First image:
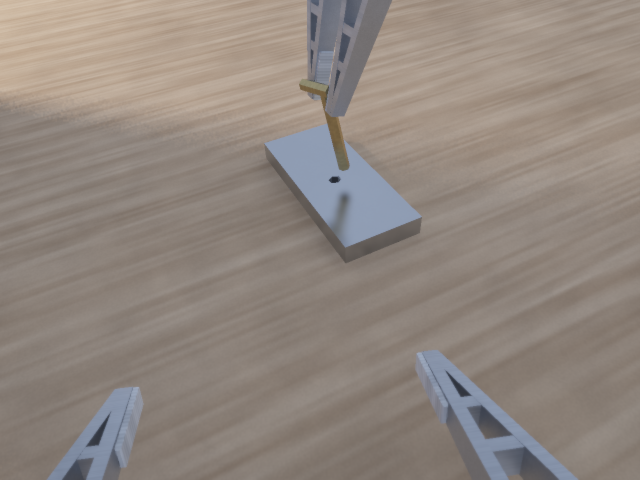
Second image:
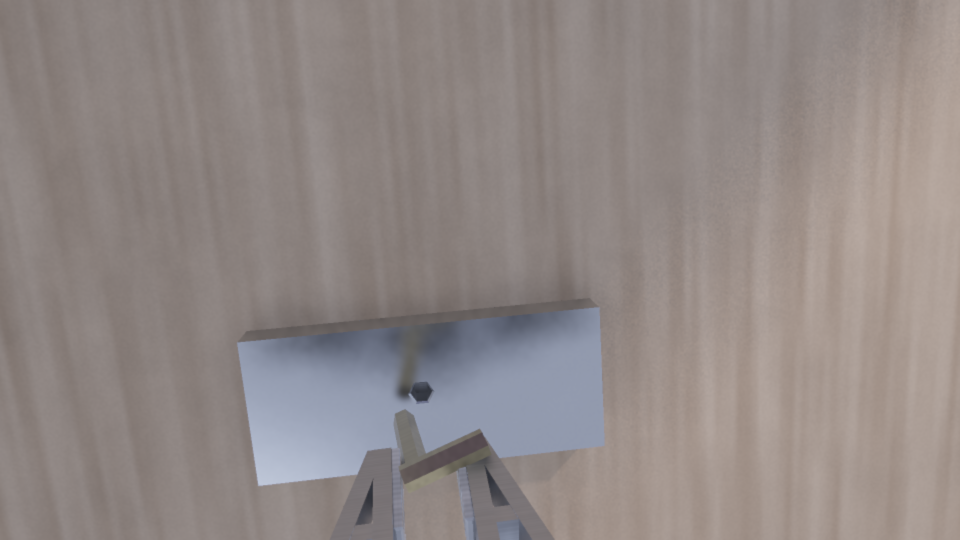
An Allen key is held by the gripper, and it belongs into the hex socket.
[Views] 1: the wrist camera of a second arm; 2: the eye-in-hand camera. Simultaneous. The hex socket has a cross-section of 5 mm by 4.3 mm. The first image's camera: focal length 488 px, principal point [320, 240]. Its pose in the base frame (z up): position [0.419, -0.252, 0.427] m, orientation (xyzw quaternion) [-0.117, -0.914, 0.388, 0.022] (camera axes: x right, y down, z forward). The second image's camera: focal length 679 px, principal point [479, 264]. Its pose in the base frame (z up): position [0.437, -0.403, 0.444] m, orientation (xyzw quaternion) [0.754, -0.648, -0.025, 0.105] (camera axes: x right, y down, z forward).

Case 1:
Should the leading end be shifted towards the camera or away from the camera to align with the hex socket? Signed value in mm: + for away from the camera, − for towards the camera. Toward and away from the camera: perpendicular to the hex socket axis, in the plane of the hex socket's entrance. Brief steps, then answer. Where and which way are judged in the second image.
The second image: leading end at [403, 419], hex socket at [421, 392]
The first image: leading end at [344, 168], hex socket at [334, 179]
Let g be the gap along the axis, d the offset away from the second image's camera, and s the offset to the right in the second image
s ≈ -3.9 mm
In the second image it looks 5.4 mm out along the axis: 0.37 g + 0.93 d + 0.03 s = 5.4
In the first image it looks 4.3 mm out along the axis: 0.8 g + 0.22 d + 0.56 s = 4.3
Solving: g = 7.3 mm, d = 3.0 mm
Answer: -3.0
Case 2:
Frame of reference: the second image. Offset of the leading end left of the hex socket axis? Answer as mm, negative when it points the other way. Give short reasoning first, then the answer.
Leading end at [403, 419], hex socket at [421, 392]
Gap along the axis ≈ 7.3 mm
Pushed straight in, it lands at [403, 406]
Its miss has a component of 17.7 px left
Scale that way ≈ 4.52 px/mm
Offset = 17.7 / 4.52 = 3.9 mm
Answer: 3.9
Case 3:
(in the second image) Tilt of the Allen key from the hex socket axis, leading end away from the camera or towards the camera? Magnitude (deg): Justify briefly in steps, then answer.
If it were straight, the Allen key would be seen about 24° from end-on
It's seen about 15° from end-on
Its tail end leans 24 - 15 = 9° towards the camera, so its leading end points away from the camera
Answer: 9° away
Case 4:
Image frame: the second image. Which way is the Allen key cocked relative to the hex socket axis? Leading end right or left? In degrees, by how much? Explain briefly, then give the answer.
Leading end at [403, 419]
30 mm back along its center line: [414, 463]
If it were straight, that would be at [401, 493]
The difference has a component of 13.2 px right
At about 5.96 px/mm, that's 13.2 / 5.96 = 2.2 mm
Its tail end leans asin(2.2 / 30) = 4° that way, so its leading end points left
Answer: 4° left
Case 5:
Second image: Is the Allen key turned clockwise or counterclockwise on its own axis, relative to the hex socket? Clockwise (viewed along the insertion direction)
counterclockwise
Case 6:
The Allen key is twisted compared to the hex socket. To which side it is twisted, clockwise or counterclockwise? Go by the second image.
Counterclockwise
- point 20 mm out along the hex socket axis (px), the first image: [333, 138]
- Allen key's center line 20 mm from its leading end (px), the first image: [334, 126]
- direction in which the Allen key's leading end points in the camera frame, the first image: [0.23, 0.70, 0.68]
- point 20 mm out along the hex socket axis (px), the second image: [423, 431]
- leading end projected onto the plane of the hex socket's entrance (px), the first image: [344, 182]
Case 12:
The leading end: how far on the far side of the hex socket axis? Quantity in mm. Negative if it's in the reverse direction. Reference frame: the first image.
-2.5
